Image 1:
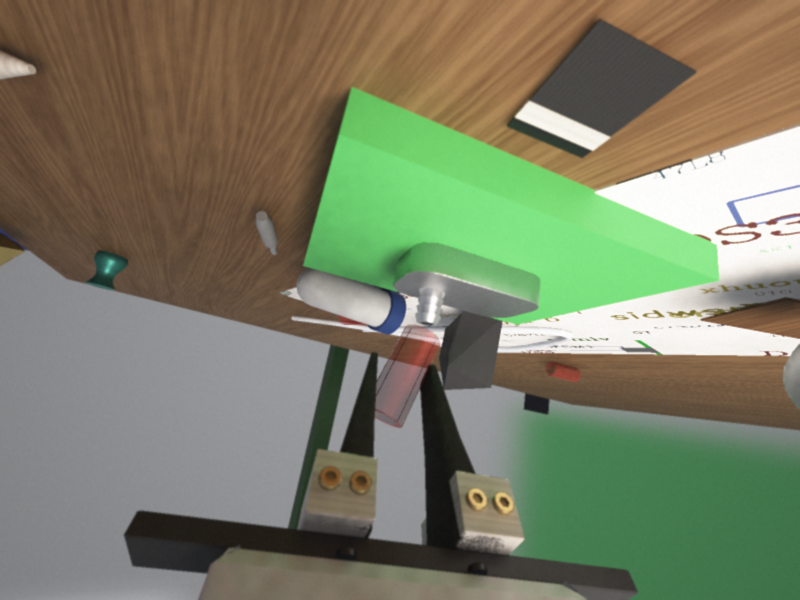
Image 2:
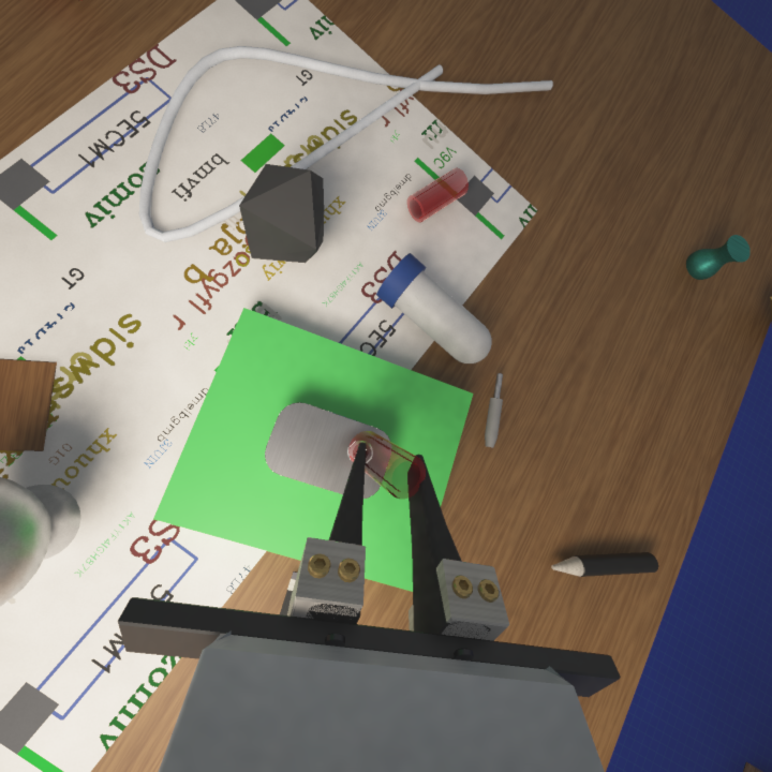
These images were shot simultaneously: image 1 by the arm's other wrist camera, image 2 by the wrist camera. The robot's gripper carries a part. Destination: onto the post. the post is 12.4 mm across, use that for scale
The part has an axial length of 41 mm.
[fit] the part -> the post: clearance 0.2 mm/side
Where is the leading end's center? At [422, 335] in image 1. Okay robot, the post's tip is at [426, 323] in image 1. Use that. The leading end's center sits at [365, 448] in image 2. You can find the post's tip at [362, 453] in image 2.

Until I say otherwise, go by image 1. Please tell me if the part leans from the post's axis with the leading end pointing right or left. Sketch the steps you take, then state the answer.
Leading end at [422, 335]
30 mm back along its center line: [394, 393]
If it were straight, that would be at [411, 402]
The difference has a component of 18.4 px left
At about 2.33 px/mm, that's 18.4 / 2.33 = 7.9 mm
Its tail end leans asin(7.9 / 30) = 15° that way, so its leading end points right
Answer: right
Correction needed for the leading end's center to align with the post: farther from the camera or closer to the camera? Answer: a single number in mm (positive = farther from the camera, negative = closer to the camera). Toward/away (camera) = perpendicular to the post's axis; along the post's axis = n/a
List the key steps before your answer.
Leading end at [422, 335], post at [426, 323]
Gap along the axis ≈ 5.3 mm
Pushed straight on, it lands at [424, 324]
Its miss has a component of 1.1 px farther from the camera
Scale that way ≈ 0.47 px/mm
Offset = 1.1 / 0.47 = 2.3 mm
Answer: -2.3
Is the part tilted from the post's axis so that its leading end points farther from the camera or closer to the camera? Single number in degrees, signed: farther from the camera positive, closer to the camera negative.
+15
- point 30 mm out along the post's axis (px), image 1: [416, 390]
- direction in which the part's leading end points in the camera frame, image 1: [0.43, -0.77, 0.47]
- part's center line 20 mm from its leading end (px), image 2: [383, 460]
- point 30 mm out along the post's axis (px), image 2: [370, 456]
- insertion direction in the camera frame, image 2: [-0.19, 0.12, 0.97]
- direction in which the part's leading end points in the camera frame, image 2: [-0.45, -0.13, 0.88]
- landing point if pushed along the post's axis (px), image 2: [364, 448]
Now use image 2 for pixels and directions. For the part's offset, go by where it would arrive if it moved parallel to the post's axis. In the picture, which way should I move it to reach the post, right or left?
left
